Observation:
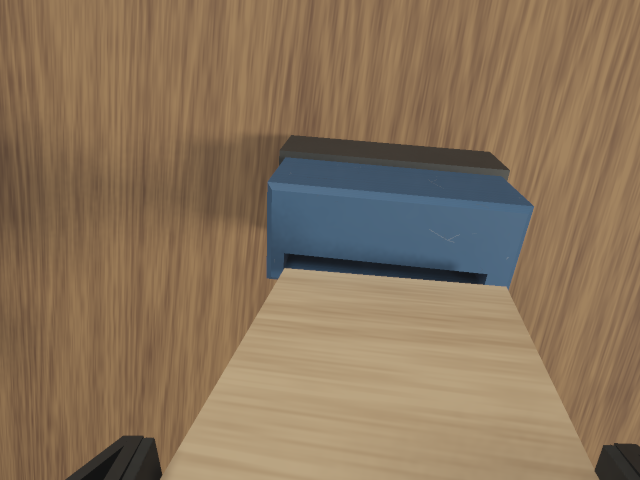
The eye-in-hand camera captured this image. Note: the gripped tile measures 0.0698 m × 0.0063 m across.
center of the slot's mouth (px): [382, 271]
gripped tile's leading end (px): [389, 285]
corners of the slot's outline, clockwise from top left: [284, 253], [487, 274], [483, 290], [283, 269]
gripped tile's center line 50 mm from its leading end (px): [383, 399]
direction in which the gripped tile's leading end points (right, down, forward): [0.18, -0.38, 0.91]
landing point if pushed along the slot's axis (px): [388, 268]

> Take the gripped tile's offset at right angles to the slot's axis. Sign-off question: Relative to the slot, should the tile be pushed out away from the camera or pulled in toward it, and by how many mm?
Out away from the camera, 1 mm

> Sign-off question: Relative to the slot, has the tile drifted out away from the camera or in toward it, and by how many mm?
In toward the camera, 1 mm

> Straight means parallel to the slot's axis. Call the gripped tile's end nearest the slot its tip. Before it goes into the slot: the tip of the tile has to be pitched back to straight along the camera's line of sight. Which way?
Toward the lens

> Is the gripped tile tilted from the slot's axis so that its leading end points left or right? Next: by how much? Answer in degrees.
right, 4°

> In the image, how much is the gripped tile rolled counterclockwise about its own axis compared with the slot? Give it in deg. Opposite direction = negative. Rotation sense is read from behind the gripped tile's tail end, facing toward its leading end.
4

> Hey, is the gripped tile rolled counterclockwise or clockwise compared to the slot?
counterclockwise

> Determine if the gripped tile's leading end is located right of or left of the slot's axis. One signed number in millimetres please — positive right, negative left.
2

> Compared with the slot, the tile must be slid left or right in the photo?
Left
